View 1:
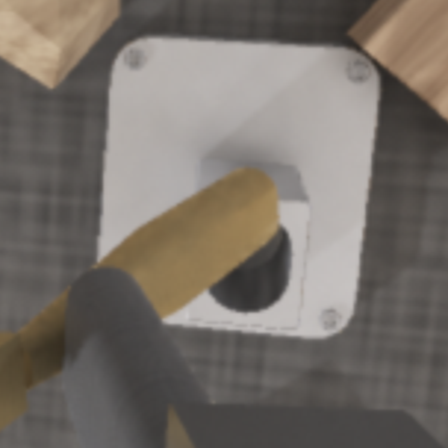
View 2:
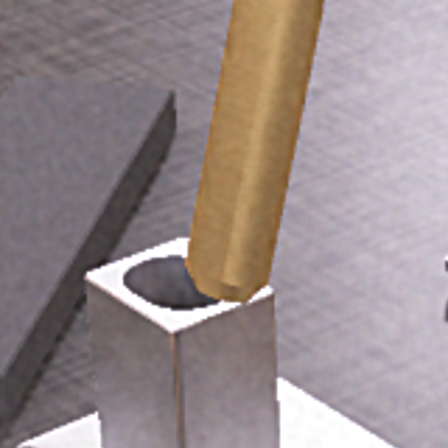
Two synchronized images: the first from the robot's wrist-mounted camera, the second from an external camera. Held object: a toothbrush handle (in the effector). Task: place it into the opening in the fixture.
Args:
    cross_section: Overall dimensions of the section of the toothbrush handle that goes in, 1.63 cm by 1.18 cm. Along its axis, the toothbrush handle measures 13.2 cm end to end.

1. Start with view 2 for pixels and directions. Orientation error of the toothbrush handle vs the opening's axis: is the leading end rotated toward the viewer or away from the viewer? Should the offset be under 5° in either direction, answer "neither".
toward

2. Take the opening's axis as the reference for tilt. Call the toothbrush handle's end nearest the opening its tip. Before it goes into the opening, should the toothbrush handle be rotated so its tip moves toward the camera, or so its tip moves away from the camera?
It should be rotated so its tip moves away from the camera.

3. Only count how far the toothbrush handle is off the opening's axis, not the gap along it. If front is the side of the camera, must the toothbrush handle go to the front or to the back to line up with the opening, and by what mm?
To the back, 11 mm.

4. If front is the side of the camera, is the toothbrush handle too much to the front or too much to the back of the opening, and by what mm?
Too much to the front, 11 mm.

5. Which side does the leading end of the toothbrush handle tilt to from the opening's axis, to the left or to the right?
left

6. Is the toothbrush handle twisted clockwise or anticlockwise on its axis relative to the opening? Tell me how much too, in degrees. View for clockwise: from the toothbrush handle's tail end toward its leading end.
anticlockwise, 8.8°
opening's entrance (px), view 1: (247, 262)
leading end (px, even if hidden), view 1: (255, 202)
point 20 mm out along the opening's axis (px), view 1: (250, 288)
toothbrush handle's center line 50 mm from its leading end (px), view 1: (165, 264)
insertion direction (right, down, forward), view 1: [0.22, -0.22, 0.95]
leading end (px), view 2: (222, 295)
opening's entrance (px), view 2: (178, 282)
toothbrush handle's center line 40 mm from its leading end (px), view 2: (264, 75)
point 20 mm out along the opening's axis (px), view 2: (171, 182)
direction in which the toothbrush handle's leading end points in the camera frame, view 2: [-0.25, 0.90, 0.37]
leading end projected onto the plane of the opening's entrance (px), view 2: (223, 310)
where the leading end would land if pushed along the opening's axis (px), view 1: (255, 198)

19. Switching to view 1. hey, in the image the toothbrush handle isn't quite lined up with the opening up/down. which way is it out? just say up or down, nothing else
up

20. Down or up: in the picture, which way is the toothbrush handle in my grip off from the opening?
up
